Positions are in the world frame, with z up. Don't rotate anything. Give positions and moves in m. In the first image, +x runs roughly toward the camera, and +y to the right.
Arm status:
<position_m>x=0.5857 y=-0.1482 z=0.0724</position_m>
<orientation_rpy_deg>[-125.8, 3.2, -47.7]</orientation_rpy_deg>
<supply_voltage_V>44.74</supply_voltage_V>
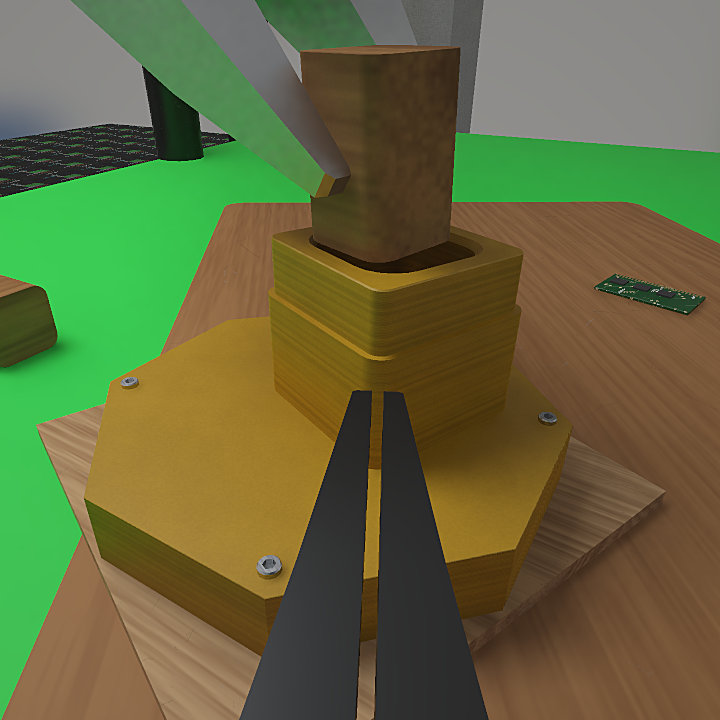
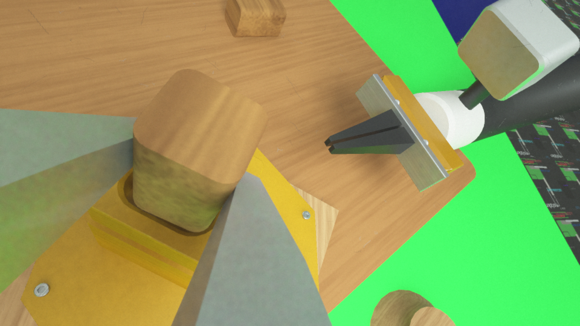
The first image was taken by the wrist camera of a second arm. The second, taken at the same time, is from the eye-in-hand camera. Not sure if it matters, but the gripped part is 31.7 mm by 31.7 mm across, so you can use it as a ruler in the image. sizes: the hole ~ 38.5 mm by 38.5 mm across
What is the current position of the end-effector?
x=0.5857 y=-0.1482 z=0.0724

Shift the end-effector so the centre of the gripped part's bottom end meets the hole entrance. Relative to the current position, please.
x=0.0013 y=0.0040 z=-0.0011

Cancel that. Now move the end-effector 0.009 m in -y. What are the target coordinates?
x=0.5857 y=-0.1572 z=0.0724
